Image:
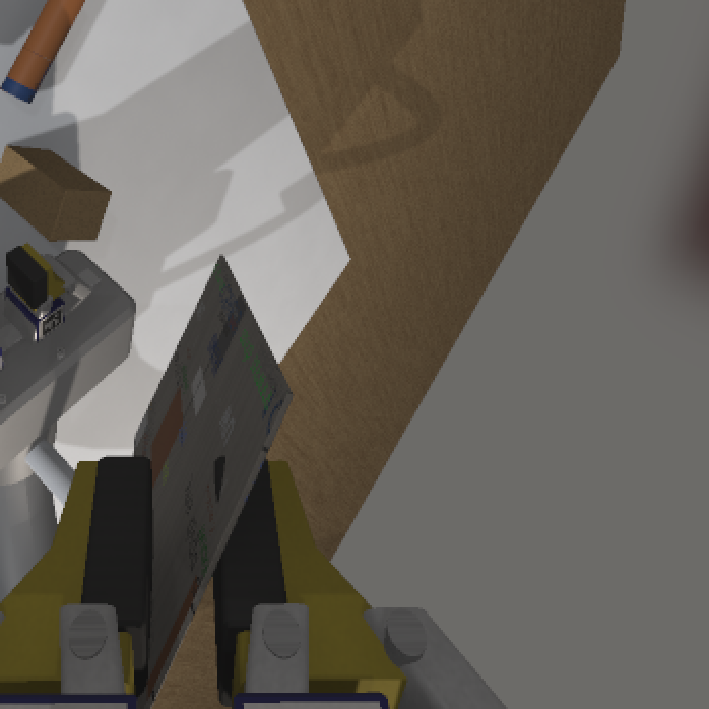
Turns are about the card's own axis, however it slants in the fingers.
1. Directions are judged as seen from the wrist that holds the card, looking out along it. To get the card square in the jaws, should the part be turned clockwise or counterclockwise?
counterclockwise
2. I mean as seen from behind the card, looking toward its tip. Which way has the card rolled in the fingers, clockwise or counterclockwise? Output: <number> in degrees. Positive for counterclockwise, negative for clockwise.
-26
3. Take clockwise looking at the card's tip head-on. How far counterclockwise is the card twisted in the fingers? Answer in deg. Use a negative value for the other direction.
26
